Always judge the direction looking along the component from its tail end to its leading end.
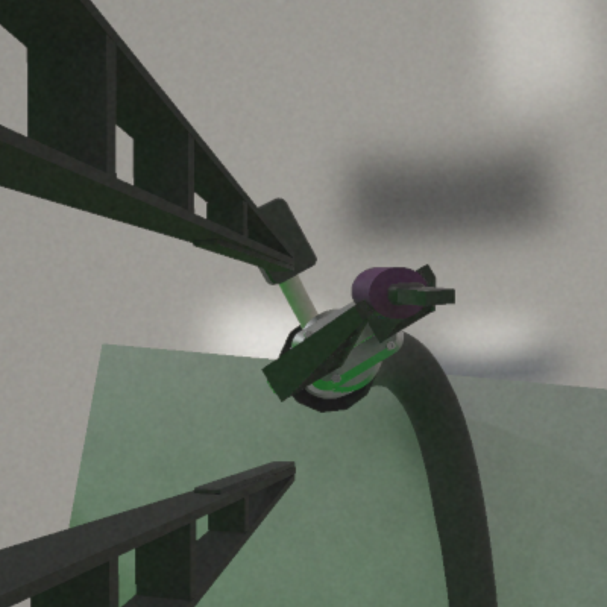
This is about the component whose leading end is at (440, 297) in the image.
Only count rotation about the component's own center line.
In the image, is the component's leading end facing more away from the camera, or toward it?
toward
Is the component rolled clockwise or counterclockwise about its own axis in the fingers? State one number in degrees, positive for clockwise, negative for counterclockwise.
-25
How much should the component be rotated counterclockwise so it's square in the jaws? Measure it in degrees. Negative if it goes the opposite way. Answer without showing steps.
-25
